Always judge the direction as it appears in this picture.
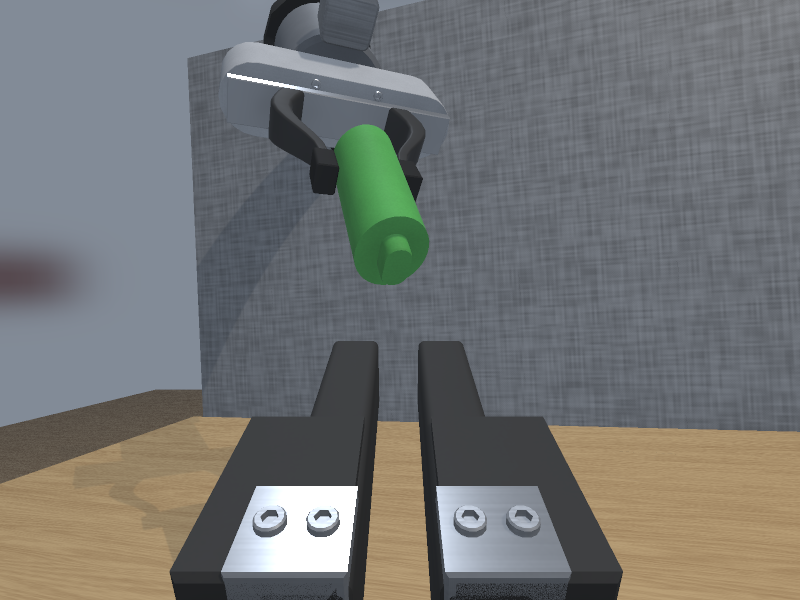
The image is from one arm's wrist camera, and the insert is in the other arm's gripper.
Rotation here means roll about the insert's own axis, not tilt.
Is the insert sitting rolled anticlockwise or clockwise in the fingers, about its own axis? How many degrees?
anticlockwise, 6°
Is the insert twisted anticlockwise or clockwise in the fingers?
anticlockwise
